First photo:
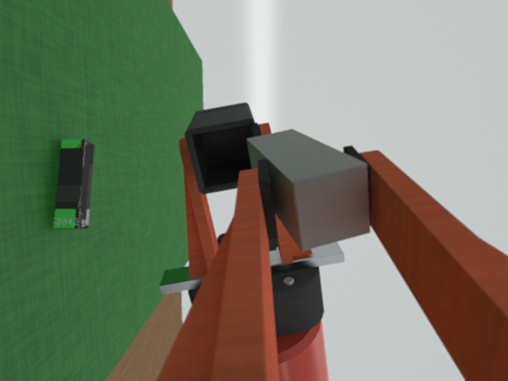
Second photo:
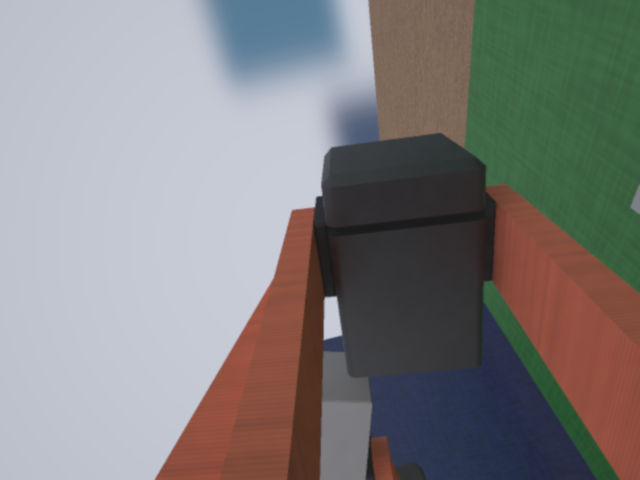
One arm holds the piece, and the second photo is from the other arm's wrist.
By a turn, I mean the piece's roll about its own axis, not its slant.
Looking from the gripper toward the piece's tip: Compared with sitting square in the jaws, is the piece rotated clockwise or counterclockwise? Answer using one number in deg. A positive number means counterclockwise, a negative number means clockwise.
+0.5
